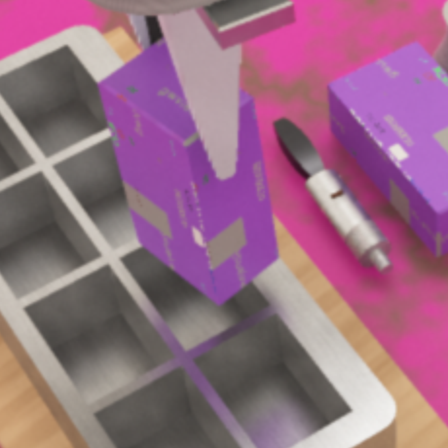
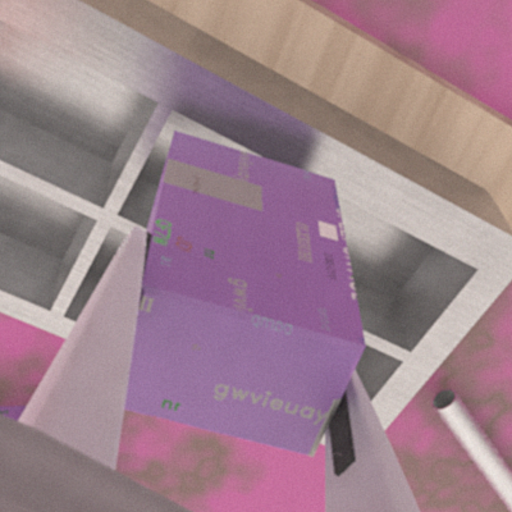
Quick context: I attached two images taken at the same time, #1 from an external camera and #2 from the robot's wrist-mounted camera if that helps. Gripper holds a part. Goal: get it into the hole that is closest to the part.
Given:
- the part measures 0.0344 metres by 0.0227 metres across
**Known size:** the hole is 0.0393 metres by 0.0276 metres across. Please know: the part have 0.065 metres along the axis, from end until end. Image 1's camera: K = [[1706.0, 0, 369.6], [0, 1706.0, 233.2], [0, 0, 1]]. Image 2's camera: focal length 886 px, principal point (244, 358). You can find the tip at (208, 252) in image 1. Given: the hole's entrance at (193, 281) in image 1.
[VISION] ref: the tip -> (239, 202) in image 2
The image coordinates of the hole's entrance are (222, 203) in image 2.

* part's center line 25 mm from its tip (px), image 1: (196, 192)
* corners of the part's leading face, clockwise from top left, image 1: (142, 244), (198, 202), (275, 260), (220, 304)
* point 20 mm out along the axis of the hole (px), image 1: (185, 238)
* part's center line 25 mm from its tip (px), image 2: (237, 257)
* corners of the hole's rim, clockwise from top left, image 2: (172, 110), (329, 191), (267, 285), (116, 215)
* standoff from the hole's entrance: 10 mm
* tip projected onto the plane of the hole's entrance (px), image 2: (237, 182)
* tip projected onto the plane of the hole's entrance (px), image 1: (212, 272)
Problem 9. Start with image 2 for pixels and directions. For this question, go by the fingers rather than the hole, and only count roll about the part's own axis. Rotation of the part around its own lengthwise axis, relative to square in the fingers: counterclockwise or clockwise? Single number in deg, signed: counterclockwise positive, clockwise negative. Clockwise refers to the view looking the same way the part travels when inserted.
18.6
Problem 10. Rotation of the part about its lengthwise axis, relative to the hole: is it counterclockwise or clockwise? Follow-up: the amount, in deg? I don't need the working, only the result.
12.0° counterclockwise
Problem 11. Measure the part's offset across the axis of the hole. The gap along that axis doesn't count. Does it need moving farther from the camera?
Yes.
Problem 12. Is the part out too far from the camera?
No
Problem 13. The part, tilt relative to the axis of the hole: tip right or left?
right
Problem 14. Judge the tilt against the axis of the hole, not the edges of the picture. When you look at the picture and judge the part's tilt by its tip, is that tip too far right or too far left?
The tip is too far right.
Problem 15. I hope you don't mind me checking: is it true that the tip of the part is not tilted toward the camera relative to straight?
Yes
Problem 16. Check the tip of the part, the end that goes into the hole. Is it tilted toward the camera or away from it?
Away from it
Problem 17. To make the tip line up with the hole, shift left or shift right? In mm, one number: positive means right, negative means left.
-4
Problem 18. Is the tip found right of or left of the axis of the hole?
right
